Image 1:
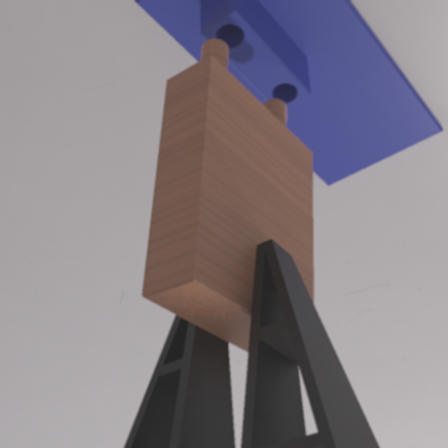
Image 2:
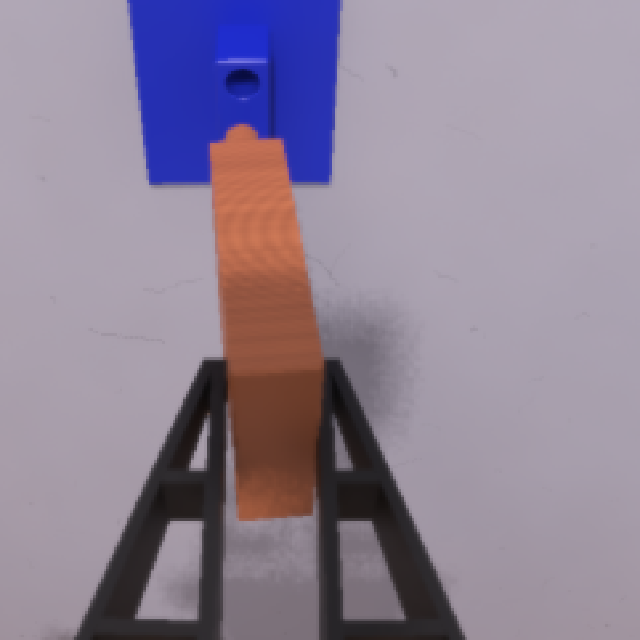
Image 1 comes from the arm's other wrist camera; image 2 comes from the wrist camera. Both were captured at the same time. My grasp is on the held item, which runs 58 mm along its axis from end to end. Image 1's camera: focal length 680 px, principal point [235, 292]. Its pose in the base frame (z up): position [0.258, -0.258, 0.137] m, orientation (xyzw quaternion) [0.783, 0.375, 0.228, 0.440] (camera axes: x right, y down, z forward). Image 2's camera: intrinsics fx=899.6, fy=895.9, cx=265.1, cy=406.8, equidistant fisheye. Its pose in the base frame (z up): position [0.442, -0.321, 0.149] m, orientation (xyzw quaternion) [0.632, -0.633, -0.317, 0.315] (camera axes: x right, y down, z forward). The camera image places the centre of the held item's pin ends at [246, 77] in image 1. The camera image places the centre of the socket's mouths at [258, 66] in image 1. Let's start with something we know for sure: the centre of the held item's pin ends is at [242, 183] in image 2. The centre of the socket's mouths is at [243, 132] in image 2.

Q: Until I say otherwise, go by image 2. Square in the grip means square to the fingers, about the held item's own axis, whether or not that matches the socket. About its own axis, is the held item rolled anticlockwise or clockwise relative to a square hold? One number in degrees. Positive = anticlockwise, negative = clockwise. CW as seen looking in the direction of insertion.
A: 0
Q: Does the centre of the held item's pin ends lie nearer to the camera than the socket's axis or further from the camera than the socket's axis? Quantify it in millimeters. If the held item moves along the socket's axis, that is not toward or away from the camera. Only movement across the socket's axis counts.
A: 5.3 mm further
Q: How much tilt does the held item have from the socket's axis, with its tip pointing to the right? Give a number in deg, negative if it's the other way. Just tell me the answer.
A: -6
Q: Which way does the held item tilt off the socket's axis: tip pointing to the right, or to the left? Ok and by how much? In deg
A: 6° left
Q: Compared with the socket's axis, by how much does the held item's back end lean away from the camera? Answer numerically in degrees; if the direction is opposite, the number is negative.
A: -1
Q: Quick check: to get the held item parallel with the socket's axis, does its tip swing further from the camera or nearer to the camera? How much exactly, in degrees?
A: 1° nearer
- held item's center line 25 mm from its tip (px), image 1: [241, 173]
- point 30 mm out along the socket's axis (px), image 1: [265, 168]
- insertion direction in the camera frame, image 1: [-0.03, -0.86, 0.51]
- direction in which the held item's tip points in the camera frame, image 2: [-0.10, -0.79, 0.61]
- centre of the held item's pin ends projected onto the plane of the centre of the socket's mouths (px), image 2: [243, 155]
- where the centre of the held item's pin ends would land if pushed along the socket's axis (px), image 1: [244, 51]
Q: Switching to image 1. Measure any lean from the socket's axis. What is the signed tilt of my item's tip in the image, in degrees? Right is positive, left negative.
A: 4°
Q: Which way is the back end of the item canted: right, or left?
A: It's canted left.
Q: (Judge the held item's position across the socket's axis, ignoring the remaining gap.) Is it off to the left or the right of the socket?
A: left
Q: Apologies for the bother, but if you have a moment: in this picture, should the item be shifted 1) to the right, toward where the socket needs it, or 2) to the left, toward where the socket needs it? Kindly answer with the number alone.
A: 1
